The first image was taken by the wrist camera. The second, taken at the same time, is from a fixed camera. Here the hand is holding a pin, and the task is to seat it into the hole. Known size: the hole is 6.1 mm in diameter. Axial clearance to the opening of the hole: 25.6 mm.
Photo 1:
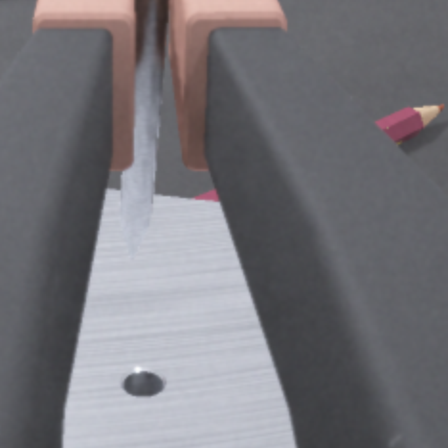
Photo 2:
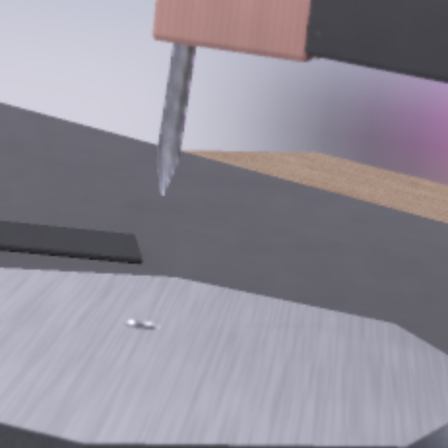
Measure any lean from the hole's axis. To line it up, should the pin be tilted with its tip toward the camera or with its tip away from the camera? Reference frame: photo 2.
Tilt it 3° with its tip away from the camera.
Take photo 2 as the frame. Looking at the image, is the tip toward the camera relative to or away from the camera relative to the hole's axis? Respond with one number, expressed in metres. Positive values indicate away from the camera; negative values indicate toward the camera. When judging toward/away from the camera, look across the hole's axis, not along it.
-0.0022
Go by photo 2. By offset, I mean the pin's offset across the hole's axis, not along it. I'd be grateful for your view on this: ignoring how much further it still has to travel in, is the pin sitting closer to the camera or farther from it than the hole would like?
closer
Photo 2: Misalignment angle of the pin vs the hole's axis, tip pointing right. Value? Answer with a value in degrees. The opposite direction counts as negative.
-2
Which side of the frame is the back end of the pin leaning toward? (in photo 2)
Right
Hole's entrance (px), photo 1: (143, 381)
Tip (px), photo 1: (132, 257)
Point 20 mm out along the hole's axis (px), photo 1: (144, 282)
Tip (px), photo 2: (162, 194)
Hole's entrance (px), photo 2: (141, 324)
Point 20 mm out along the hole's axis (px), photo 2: (152, 221)
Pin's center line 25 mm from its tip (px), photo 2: (182, 61)
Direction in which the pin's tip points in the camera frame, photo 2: [-0.17, 0.97, 0.15]
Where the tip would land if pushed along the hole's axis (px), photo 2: (147, 328)
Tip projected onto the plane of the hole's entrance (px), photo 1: (130, 389)
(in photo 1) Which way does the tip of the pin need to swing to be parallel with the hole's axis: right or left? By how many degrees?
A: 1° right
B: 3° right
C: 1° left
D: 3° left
B
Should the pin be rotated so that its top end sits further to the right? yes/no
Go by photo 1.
no
